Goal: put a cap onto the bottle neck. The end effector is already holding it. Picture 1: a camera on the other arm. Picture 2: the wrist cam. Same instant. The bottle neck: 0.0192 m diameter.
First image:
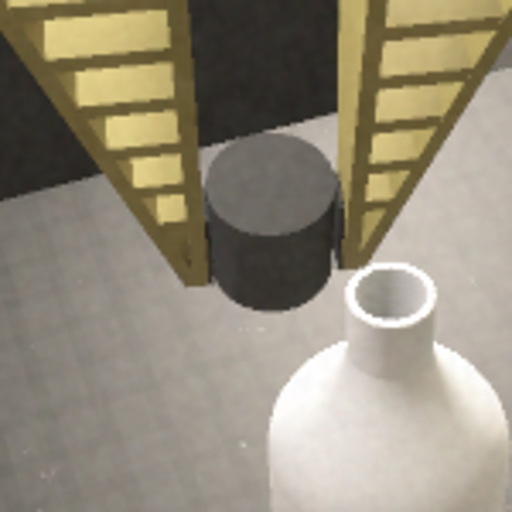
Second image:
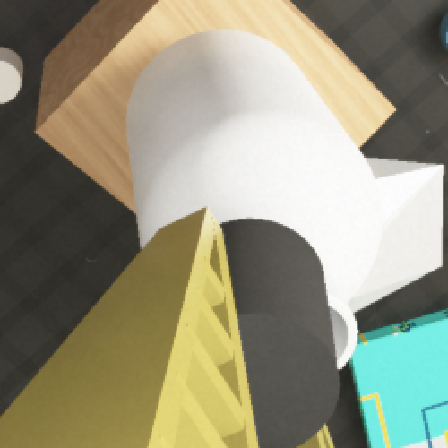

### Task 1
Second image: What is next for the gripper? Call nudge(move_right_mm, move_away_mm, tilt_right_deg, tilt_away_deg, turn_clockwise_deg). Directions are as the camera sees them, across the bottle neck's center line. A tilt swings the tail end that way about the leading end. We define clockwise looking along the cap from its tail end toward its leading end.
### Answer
nudge(6.0, 24.4, 10, -2, 0)
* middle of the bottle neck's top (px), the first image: (391, 293)
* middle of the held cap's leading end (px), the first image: (272, 262)
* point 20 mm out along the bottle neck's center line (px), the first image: (392, 225)
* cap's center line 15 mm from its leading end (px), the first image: (271, 218)
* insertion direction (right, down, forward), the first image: [0.03, 0.71, 0.70]
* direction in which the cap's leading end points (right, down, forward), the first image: [-0.01, 0.58, 0.81]
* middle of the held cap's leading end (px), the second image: (250, 282)
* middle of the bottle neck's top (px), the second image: (307, 339)
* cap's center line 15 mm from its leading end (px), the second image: (251, 338)
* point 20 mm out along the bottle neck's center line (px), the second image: (333, 402)
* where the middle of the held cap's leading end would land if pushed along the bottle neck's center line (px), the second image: (236, 240)
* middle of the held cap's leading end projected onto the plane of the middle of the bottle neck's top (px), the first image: (275, 314)
